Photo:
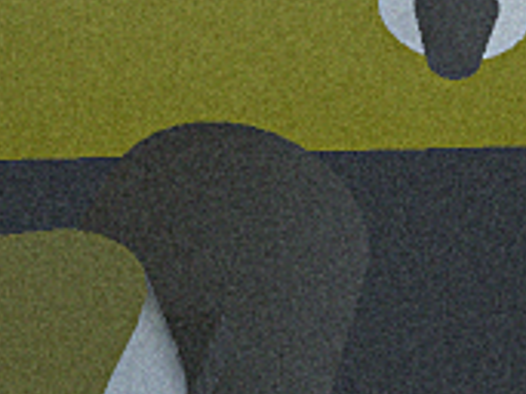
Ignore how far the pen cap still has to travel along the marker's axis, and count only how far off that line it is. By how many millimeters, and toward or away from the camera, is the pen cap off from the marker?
4.2 mm away from the camera.

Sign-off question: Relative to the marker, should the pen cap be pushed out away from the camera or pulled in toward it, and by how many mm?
In toward the camera, 4.2 mm

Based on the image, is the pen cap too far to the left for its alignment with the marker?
Yes

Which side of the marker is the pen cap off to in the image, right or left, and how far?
Left, 12.4 mm

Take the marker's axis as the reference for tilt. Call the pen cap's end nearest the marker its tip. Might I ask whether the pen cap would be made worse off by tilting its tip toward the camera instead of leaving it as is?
No

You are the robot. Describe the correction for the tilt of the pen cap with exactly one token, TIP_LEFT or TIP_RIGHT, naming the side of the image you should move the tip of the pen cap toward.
TIP_LEFT
